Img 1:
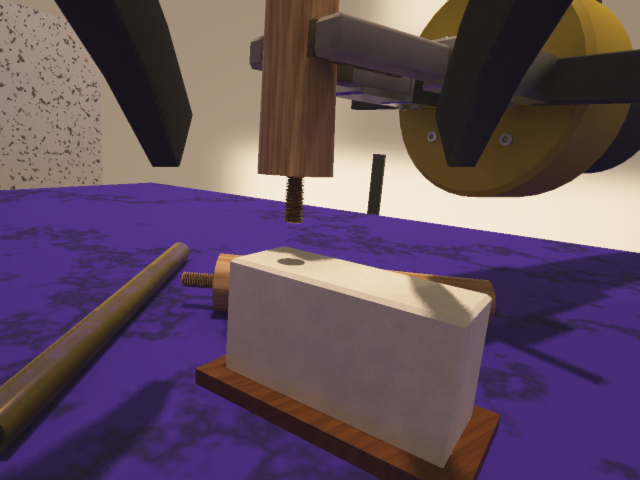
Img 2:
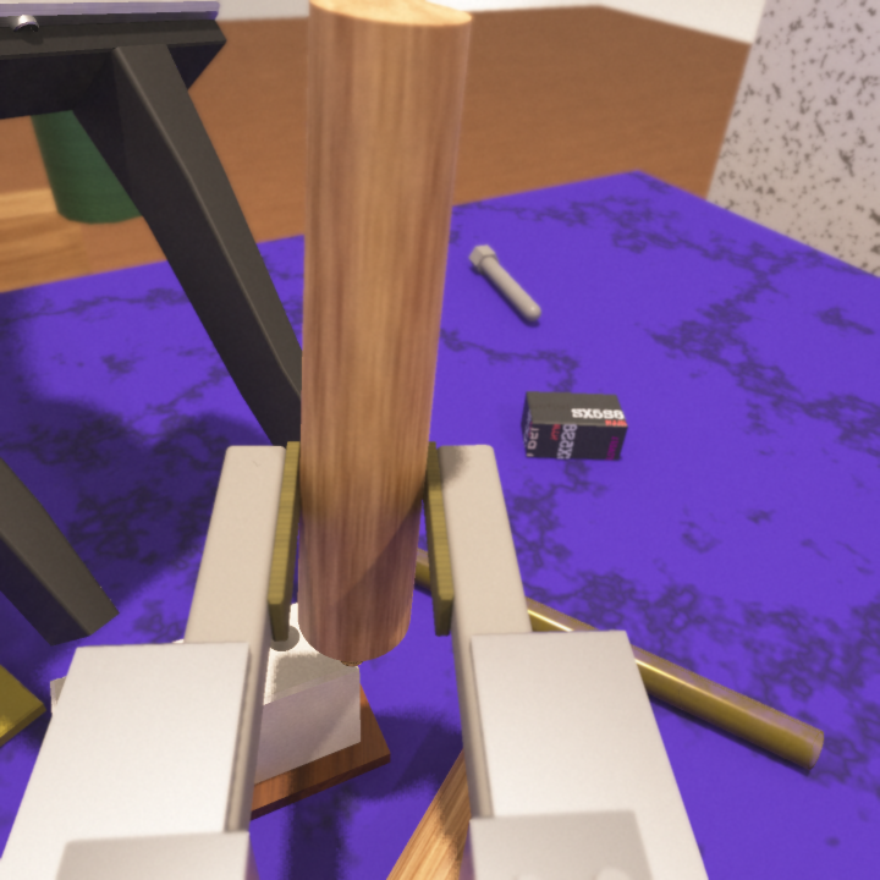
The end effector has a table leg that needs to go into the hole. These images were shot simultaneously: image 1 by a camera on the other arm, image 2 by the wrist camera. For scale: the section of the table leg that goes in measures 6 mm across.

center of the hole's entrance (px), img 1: (291, 261)
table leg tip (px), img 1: (293, 222)
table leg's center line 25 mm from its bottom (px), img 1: (297, 136)
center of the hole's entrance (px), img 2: (283, 637)
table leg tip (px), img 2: (352, 655)
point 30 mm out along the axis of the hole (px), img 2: (272, 546)
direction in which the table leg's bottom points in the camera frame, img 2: [-0.11, 0.78, 0.62]
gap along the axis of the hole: 7.3 mm
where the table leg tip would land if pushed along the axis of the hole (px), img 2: (352, 675)
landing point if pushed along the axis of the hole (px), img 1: (291, 245)
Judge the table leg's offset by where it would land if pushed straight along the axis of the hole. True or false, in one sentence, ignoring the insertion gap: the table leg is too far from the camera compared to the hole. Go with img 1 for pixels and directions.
True, it is too far from the camera.
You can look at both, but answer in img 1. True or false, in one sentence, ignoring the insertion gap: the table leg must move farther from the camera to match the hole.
False, it must not move farther from the camera.
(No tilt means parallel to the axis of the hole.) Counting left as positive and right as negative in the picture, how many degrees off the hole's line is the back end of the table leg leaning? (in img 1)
2°
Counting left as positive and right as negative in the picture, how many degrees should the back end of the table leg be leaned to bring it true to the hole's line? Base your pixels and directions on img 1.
-2°
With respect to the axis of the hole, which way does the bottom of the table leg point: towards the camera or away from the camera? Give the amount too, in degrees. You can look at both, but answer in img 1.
2° towards
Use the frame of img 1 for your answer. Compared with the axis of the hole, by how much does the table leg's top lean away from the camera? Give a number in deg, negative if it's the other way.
2
